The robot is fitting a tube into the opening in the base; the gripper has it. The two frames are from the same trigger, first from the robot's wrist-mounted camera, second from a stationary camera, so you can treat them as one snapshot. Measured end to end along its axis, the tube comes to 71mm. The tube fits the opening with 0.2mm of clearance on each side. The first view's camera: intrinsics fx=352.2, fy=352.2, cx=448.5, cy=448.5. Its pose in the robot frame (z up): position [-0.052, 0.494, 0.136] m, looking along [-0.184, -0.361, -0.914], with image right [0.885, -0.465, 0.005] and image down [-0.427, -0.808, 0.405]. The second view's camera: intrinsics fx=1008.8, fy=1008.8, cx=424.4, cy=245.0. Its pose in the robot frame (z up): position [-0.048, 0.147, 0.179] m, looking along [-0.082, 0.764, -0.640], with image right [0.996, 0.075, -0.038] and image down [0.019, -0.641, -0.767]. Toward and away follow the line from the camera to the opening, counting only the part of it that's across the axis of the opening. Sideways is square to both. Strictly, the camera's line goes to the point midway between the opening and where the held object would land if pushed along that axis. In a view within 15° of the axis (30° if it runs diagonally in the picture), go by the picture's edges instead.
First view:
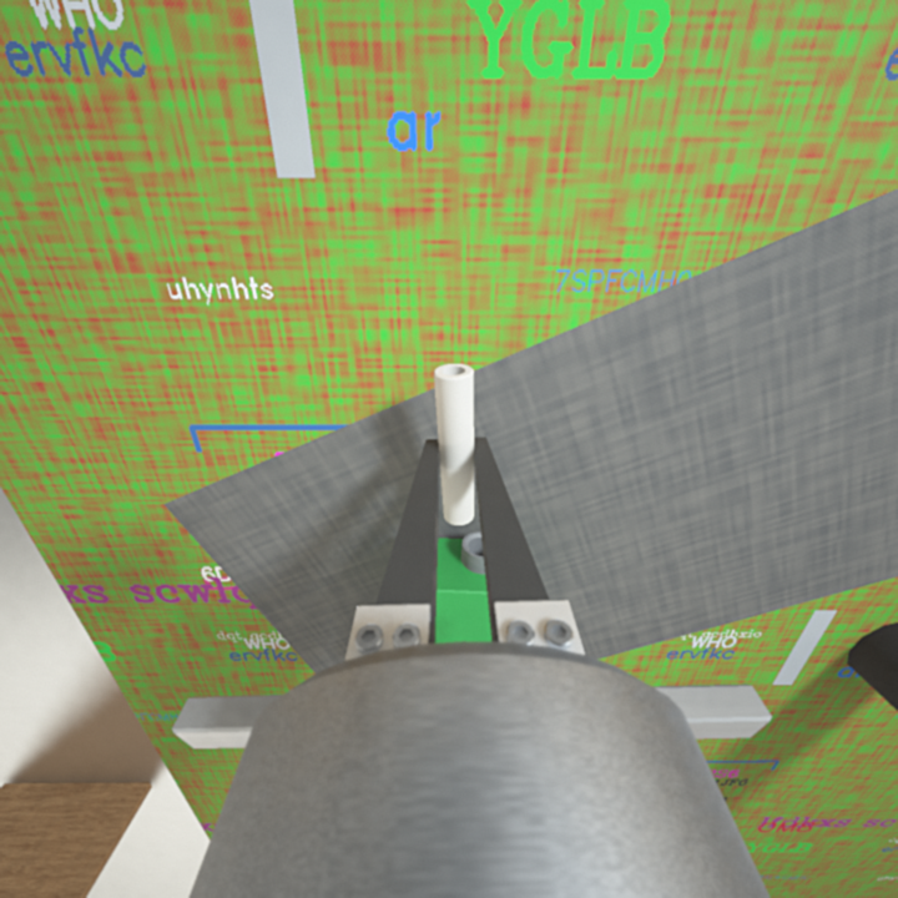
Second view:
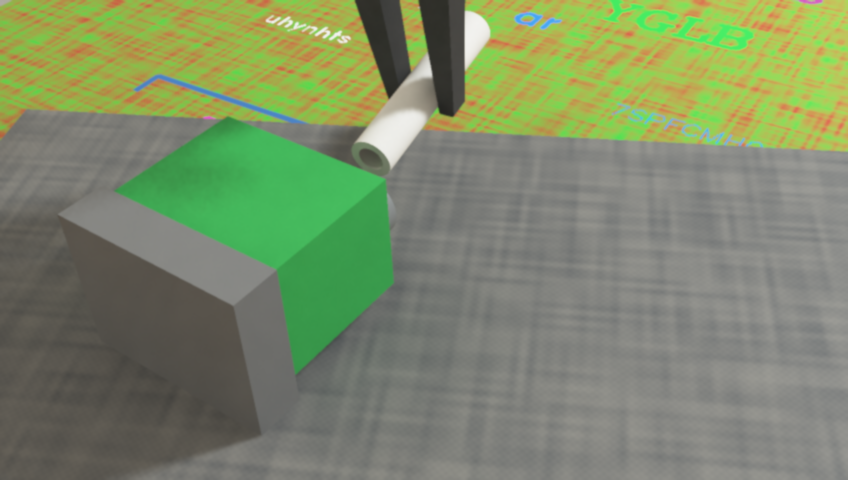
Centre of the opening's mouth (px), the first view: x=482, y=544
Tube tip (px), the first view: x=458, y=514
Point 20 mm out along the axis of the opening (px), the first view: x=487, y=510
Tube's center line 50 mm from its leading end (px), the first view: x=455, y=422
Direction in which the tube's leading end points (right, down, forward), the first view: [0.04, 0.83, 0.56]
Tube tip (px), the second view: x=370, y=159
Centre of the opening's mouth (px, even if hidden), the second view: x=369, y=203
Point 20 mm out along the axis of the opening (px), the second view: x=408, y=170
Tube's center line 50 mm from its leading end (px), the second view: x=444, y=63
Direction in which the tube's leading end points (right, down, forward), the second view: [-0.48, 0.70, -0.53]
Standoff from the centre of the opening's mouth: 18 mm
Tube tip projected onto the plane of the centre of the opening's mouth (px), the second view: x=335, y=187
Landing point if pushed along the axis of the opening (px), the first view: x=456, y=544
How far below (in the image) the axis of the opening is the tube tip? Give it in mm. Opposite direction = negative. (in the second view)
-10
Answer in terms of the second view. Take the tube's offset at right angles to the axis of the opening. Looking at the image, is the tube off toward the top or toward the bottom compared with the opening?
It's off toward the top of the image.
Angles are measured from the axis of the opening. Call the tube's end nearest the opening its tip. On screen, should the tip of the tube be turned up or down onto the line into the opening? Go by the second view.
up
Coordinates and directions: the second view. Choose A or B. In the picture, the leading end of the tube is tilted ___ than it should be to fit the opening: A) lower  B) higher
A
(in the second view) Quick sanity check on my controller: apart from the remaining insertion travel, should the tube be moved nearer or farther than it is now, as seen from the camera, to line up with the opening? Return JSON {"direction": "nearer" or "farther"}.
{"direction": "nearer"}
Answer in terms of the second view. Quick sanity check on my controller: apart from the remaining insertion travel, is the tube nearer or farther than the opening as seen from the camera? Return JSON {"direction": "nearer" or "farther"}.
{"direction": "farther"}
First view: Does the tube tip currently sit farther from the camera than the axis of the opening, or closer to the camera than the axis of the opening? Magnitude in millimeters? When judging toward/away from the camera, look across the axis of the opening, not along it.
Closer, 3 mm
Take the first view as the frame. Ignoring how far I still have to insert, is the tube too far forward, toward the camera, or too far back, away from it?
It's too far forward.
